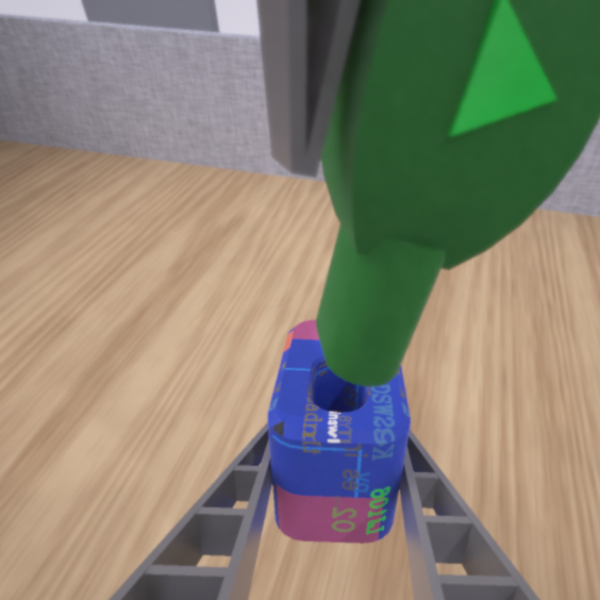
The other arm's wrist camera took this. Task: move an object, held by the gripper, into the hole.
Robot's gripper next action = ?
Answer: Swing the object's back end 12 degrees left, pivoting on its tip. Twist it 13 degrees clockwise, as seen from its back end. Shift the object 0.21 cm left and 1.63 cm away from the camera. Then push it straight in.
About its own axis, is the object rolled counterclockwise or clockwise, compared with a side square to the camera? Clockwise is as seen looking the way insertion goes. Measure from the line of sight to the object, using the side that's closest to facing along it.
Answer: Counterclockwise
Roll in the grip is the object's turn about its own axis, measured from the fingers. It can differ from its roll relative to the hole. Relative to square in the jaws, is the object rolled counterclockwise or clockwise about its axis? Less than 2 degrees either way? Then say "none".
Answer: Clockwise
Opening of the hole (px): [339, 380]
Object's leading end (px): [353, 348]
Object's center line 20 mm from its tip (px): [395, 221]
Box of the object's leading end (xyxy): [316, 316, 393, 386]
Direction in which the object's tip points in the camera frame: [-0.26, 0.77, 0.58]
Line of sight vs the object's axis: 59 degrees
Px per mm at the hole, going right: 4.8
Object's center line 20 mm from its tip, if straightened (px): [362, 214]
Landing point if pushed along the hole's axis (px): [348, 433]
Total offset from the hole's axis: 1.64 cm
